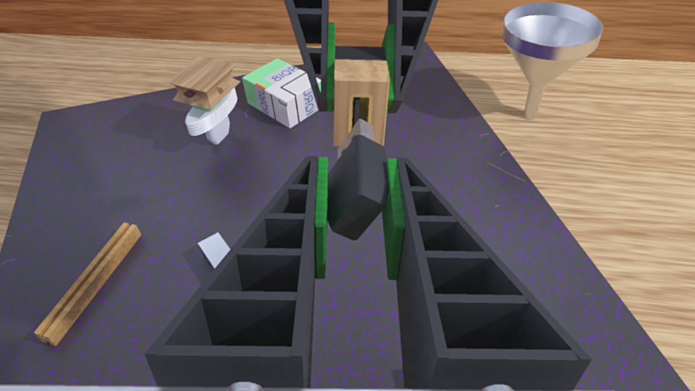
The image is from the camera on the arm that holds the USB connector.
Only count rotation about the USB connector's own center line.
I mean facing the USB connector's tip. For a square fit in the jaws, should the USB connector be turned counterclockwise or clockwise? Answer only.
Clockwise
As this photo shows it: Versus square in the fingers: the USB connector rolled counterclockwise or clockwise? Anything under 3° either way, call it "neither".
Clockwise
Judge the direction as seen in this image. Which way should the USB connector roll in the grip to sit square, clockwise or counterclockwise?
Counterclockwise
